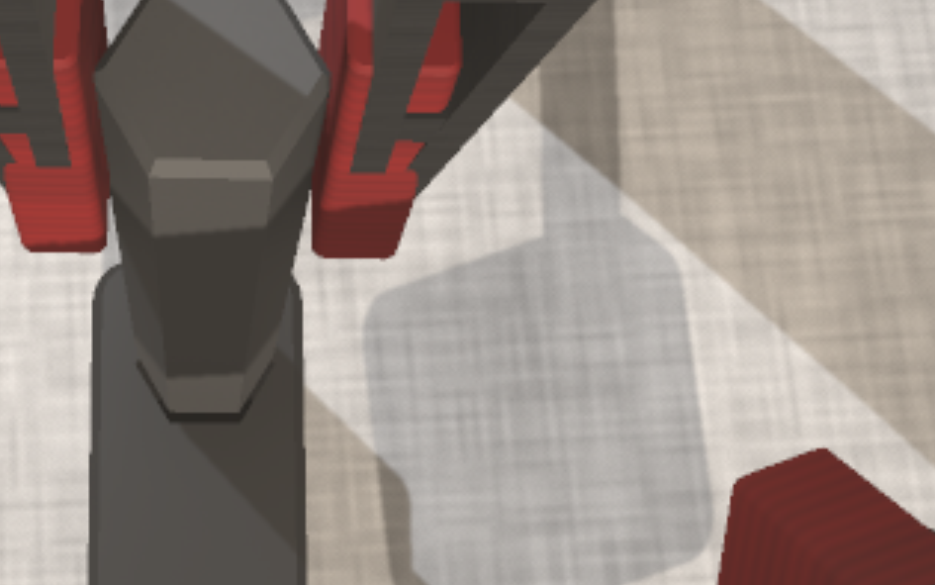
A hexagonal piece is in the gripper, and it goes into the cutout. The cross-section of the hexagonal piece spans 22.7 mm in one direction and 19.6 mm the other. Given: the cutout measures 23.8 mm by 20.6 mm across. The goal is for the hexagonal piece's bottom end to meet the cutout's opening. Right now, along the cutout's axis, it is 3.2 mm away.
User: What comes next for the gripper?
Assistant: It's lined up and straight, so slide it straight in.
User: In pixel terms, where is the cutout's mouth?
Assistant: (205, 364)
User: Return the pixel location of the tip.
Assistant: (205, 357)
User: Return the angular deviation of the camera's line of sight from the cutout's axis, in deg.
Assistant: 18.4
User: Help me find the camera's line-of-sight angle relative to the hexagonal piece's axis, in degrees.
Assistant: 17.4
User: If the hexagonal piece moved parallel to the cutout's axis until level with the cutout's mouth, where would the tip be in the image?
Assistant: (205, 363)
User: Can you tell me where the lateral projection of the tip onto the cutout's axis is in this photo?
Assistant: (205, 358)
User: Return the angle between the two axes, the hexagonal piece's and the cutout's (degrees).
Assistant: 1.6
